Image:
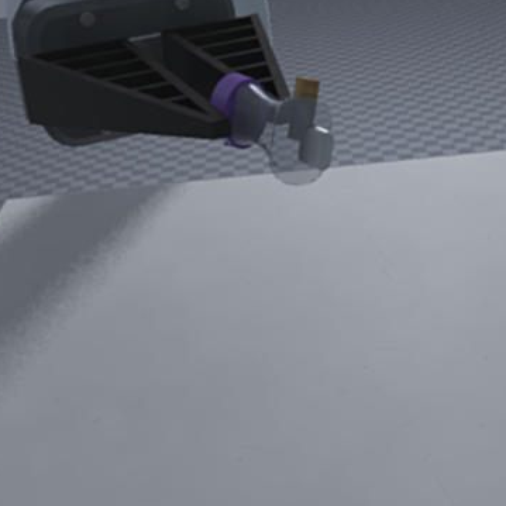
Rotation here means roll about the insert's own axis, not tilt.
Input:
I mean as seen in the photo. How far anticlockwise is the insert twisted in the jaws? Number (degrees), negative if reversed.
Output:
-17
